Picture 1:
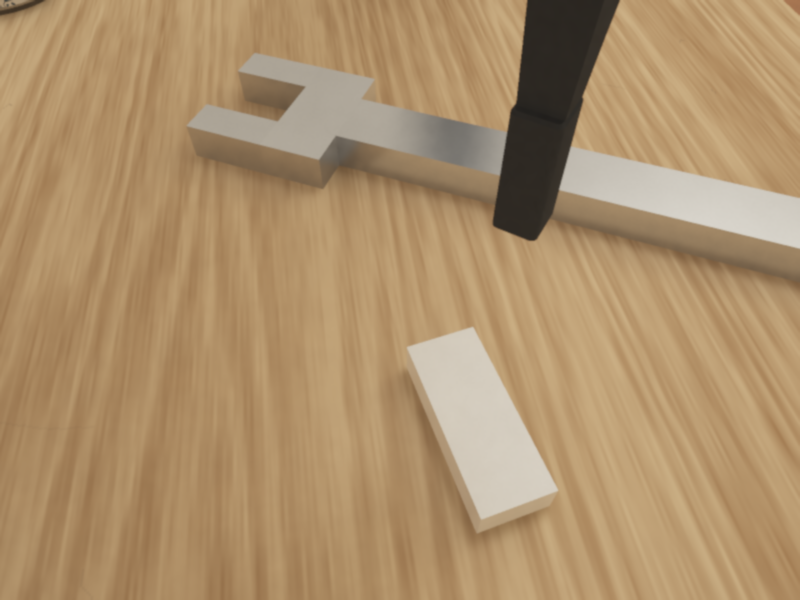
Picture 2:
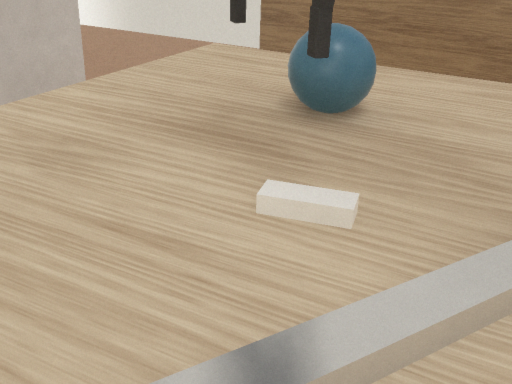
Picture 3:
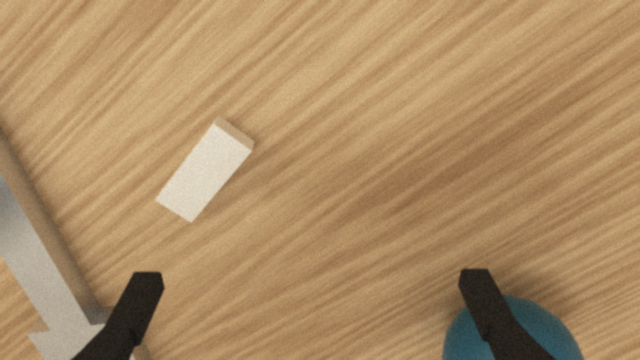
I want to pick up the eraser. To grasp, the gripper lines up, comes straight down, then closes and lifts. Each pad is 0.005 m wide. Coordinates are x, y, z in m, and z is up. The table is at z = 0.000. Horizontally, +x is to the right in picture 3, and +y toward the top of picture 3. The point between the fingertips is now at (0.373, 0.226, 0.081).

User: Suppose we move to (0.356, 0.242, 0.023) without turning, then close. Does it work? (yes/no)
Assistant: no
